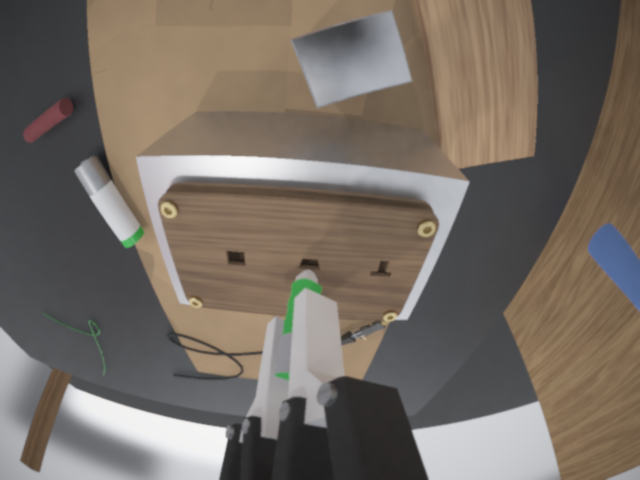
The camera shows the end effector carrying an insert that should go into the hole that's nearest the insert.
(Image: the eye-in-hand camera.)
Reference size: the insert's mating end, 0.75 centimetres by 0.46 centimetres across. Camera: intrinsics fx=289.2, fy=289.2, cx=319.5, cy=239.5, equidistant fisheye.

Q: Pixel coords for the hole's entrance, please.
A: (309, 264)

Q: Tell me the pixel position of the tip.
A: (309, 272)

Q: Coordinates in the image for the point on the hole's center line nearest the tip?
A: (309, 268)

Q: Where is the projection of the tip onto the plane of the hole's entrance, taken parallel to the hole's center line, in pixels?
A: (309, 267)

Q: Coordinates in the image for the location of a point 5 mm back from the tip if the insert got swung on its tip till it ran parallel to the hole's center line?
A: (309, 282)

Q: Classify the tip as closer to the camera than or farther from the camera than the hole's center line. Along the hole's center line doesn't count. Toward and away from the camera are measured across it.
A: farther

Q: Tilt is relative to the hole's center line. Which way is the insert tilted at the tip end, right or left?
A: Right

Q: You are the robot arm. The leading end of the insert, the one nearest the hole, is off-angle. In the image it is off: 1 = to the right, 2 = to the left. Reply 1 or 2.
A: 1

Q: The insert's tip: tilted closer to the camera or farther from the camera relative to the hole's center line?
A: closer

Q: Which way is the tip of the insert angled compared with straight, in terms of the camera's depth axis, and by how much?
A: Toward the camera, 8°

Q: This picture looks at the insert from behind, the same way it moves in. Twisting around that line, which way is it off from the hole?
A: Clockwise.

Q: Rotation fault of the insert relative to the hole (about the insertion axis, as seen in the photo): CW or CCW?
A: CW
